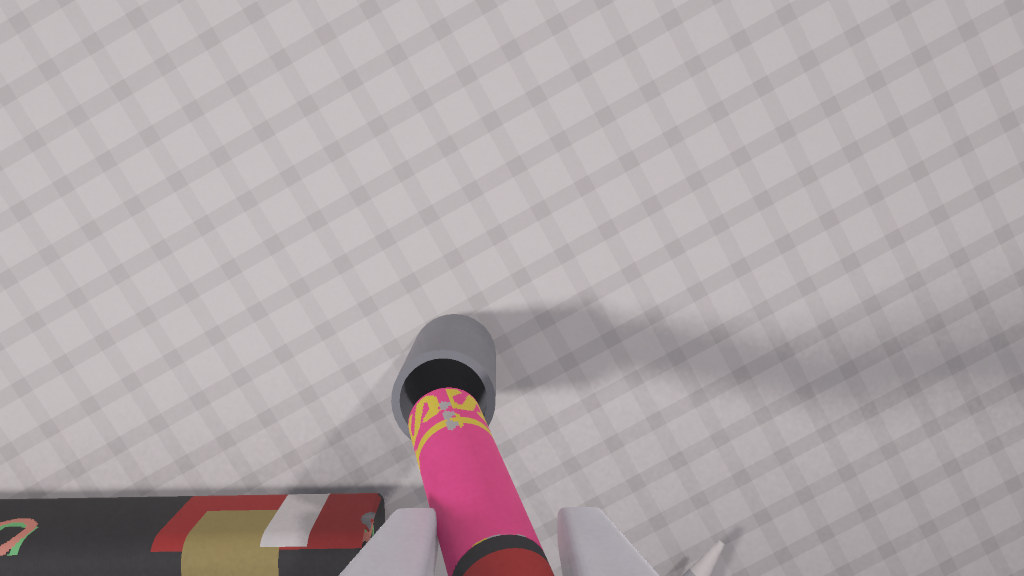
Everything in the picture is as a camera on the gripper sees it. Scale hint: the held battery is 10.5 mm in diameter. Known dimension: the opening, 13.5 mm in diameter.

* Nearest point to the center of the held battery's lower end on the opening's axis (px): (439, 419)
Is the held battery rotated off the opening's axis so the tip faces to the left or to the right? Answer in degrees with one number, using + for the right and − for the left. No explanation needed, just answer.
-16
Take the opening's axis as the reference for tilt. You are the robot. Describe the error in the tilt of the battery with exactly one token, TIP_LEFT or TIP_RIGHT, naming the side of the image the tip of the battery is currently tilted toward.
TIP_LEFT
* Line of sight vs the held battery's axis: 32°
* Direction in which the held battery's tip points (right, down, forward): [-0.25, -0.35, 0.90]
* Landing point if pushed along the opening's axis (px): (448, 401)
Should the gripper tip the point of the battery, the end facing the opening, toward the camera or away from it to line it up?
Away from it
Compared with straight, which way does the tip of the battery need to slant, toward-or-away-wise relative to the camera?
Away from the camera
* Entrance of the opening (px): (443, 401)
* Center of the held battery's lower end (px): (444, 419)
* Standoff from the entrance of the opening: 9.1 mm
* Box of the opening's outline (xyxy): [399, 358, 487, 443]
